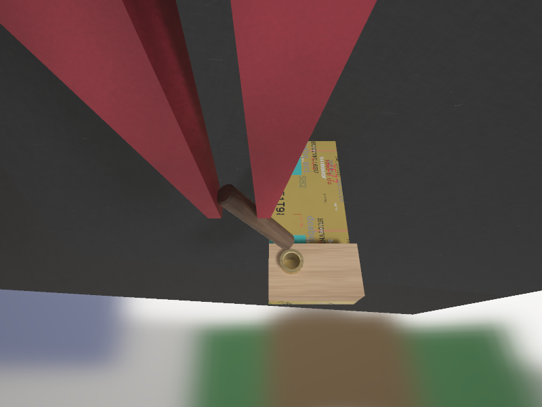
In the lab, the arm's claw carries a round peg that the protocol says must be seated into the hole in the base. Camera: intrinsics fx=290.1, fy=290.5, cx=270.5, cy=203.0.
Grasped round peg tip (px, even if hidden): [287, 241]
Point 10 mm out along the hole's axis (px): [292, 256]
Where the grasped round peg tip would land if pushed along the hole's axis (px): [283, 271]
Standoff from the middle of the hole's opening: 61.8 mm
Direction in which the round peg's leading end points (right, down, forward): [0.49, 0.44, 0.75]
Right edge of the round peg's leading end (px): [293, 241]
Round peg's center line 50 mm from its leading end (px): [236, 202]

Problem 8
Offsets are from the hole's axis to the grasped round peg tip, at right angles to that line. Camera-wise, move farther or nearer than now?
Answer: Farther

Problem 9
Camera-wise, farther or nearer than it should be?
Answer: Nearer

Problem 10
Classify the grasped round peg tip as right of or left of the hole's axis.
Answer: Left

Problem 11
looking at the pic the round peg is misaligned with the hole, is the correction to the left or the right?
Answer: to the right
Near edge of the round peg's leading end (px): [286, 248]
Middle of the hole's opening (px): [291, 260]

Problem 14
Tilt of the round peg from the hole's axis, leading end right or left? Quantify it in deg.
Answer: Right, 29°

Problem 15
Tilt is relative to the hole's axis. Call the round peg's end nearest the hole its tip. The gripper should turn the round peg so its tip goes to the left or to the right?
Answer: So the tip goes to the left.
